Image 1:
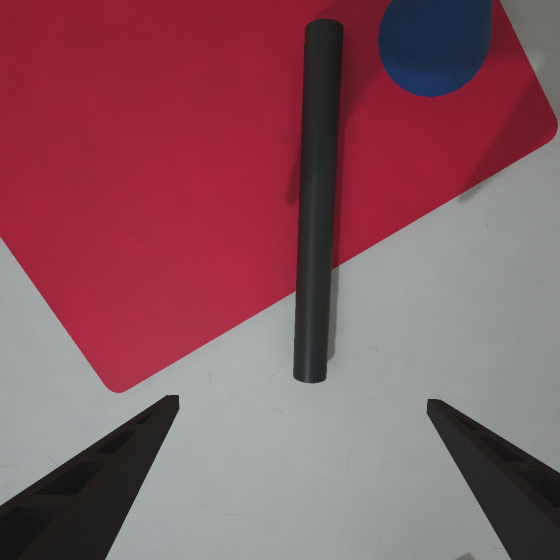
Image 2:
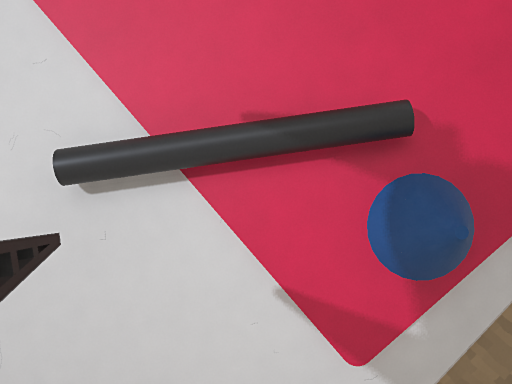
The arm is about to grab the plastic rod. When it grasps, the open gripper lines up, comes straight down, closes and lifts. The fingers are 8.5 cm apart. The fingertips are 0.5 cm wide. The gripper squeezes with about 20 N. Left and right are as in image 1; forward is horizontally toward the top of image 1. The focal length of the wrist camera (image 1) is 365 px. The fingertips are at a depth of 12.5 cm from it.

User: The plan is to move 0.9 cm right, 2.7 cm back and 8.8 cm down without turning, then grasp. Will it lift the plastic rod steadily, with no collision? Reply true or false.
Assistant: true

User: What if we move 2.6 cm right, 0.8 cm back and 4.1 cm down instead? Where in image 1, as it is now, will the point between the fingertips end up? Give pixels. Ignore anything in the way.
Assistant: (355, 377)

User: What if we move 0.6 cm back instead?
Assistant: (301, 421)
